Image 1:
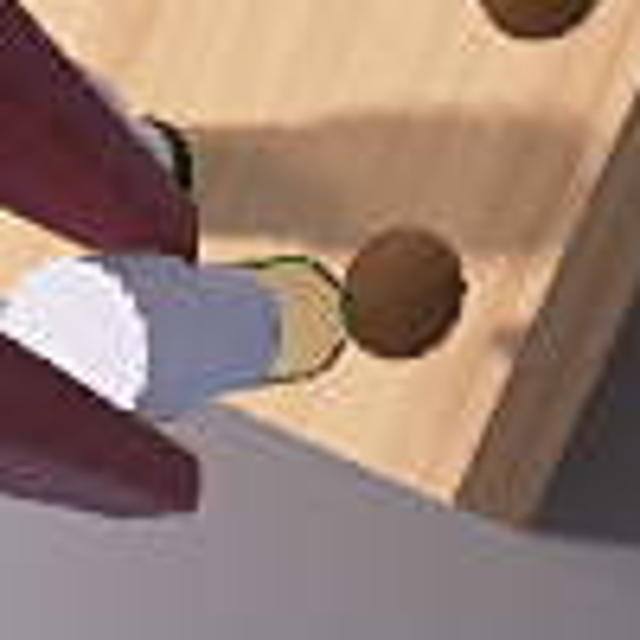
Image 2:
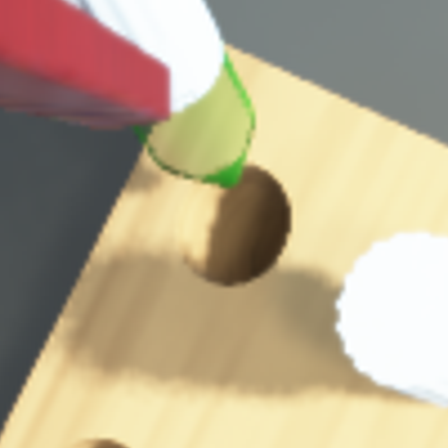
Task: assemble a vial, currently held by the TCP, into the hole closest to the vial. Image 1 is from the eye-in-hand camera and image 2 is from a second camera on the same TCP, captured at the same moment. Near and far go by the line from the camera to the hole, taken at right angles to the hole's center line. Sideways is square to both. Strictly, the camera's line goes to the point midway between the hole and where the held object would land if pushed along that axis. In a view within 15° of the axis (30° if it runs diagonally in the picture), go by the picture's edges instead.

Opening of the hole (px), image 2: (233, 223)
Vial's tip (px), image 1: (346, 312)
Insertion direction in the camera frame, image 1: [0.39, -0.02, 0.92]
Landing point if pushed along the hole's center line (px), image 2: (257, 193)
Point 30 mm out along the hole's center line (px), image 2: (85, 145)
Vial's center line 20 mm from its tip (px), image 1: (227, 327)
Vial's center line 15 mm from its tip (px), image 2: (180, 92)
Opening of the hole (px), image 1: (401, 294)
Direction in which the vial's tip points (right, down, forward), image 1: [0.48, -0.26, 0.84]
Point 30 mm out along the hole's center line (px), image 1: (264, 210)
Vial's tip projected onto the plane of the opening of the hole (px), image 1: (376, 328)

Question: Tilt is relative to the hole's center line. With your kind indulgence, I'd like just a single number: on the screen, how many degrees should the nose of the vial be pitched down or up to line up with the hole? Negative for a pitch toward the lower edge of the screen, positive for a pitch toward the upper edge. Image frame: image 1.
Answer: -15.8°

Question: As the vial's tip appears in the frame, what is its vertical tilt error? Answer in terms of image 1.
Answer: Tip tilted up

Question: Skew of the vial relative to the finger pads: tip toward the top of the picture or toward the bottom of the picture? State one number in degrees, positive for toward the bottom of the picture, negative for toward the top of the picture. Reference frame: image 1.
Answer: -17.8
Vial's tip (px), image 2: (227, 175)
